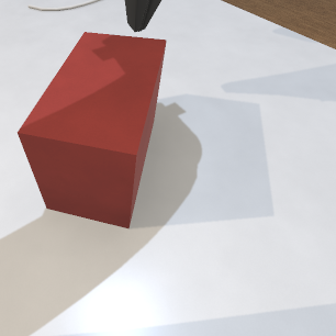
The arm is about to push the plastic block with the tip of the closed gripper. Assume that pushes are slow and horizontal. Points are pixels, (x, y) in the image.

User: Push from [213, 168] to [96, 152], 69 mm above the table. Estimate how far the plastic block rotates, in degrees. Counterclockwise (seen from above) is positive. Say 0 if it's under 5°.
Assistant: -20
